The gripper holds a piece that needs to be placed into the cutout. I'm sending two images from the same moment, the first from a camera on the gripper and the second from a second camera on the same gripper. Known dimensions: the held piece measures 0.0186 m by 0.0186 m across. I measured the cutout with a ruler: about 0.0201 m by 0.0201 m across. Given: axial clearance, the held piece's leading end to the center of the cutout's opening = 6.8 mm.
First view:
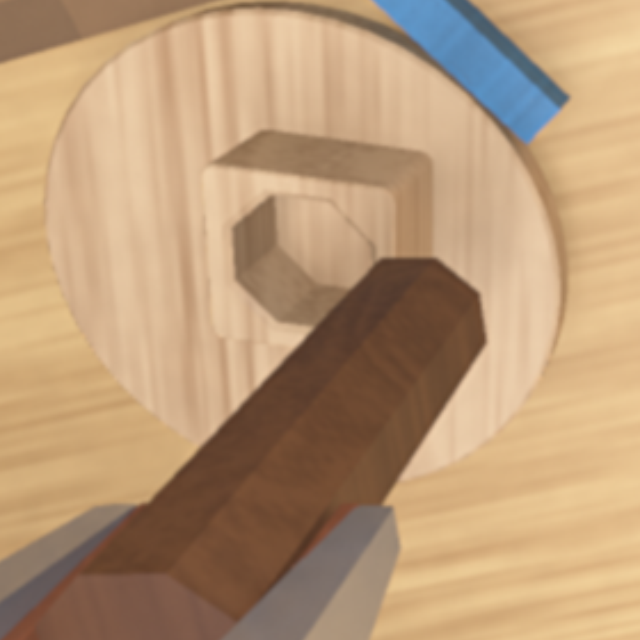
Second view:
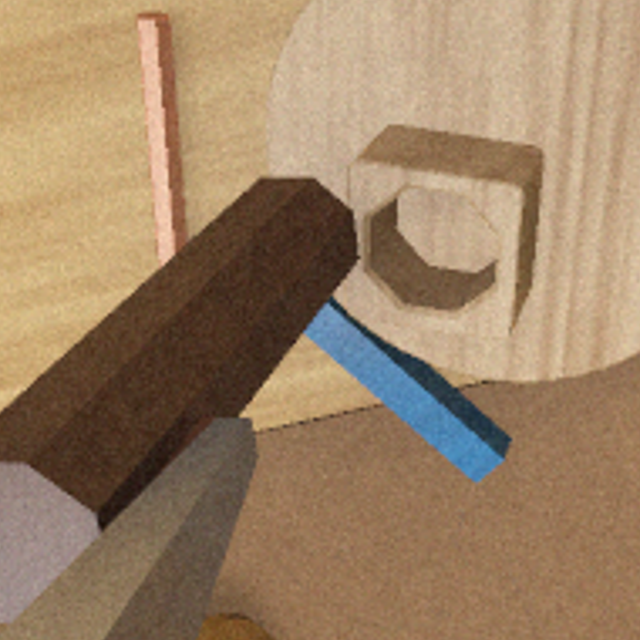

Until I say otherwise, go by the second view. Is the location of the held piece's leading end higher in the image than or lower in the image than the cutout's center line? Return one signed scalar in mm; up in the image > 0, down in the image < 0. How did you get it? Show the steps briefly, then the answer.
Leading end at [296, 234], cutout at [431, 253]
Gap along the axis ≈ 6.8 mm
Pushed straight in, it lands at [310, 218]
Its miss has a component of 32.7 px up in the image
Scale that way ≈ 5.99 px/mm
Offset = 32.7 / 5.99 = 5.5 mm
Answer: 5.5
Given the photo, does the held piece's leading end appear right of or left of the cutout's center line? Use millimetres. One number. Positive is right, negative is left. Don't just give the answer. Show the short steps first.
Leading end at [296, 234], cutout at [431, 253]
Gap along the axis ≈ 6.8 mm
Pushed straight in, it lands at [310, 218]
Its miss has a component of 116.8 px left
Scale that way ≈ 6.29 px/mm
Offset = 116.8 / 6.29 = 18.6 mm
Answer: -18.6
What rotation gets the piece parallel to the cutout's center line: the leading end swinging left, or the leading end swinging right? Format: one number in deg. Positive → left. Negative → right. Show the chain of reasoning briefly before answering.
Leading end at [296, 234]
50 mm back along its center line: [152, 390]
If it were straight, that would be at [152, 390]
The difference has a component of 0.0 px right
At about 8.34 px/mm, that's 0.0 / 8.34 = 0.0 mm
Its back end leans asin(0.0 / 50) = 0° that way
Answer: 0
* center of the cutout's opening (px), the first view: [300, 265]
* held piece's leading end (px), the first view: [419, 318]
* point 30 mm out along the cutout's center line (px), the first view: [210, 348]
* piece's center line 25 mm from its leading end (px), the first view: [359, 393]
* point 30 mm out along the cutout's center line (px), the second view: [378, 336]
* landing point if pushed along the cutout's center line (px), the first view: [432, 300]
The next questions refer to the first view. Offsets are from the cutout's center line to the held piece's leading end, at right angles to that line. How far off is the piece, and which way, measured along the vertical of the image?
5.4 mm toward the bottom
